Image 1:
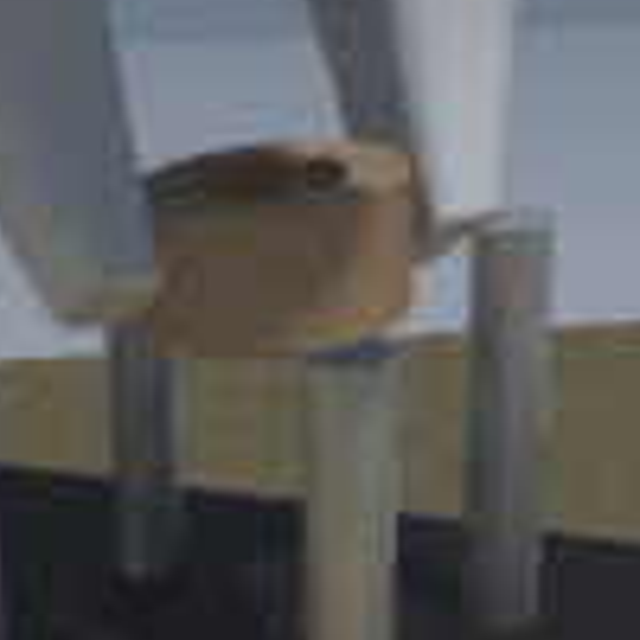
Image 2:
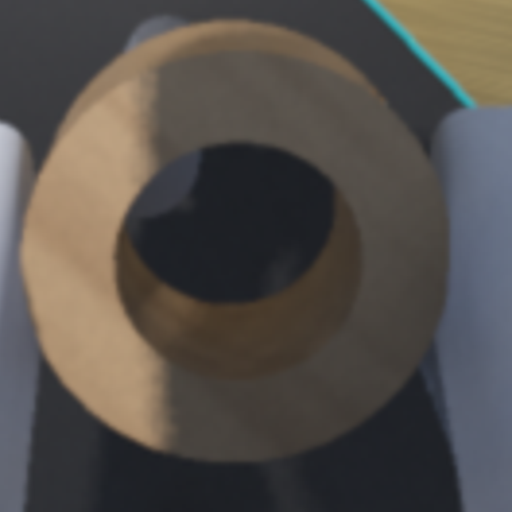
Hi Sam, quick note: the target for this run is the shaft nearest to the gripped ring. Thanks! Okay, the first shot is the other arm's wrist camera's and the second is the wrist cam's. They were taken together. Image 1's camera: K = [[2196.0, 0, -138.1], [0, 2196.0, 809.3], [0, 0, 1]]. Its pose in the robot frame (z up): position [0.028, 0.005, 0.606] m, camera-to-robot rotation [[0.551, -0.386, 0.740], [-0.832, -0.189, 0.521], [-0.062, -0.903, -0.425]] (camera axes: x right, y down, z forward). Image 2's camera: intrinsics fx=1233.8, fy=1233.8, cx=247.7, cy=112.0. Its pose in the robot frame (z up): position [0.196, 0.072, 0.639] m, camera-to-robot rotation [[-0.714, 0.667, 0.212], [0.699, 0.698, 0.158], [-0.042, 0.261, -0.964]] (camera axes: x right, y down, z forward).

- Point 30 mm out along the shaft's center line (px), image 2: (96, 308)
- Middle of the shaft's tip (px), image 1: (349, 352)
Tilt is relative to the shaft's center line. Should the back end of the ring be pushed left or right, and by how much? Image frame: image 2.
Left, 2°
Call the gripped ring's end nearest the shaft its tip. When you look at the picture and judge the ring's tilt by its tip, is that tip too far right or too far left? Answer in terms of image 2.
The tip is too far left.
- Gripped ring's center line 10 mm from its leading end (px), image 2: (236, 249)
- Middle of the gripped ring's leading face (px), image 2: (229, 203)
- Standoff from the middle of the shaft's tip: 4.3 mm
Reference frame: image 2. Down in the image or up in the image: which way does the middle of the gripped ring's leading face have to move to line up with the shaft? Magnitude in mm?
Up, 2.1 mm
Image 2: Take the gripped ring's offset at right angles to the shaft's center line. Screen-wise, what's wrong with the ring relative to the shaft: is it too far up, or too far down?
It's too far down on the screen.
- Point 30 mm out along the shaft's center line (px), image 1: (349, 21)
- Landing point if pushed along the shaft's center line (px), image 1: (275, 358)
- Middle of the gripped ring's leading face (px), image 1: (274, 313)
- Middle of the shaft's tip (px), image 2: (138, 159)
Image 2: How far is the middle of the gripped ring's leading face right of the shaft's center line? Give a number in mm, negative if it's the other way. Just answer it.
6.6
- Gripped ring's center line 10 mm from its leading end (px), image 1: (268, 207)
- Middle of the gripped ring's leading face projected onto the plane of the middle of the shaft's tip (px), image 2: (229, 187)
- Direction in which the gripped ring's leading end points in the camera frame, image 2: [-0.06, -0.20, 0.98]
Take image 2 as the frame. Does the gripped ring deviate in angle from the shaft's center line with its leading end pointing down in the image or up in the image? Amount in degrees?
0°
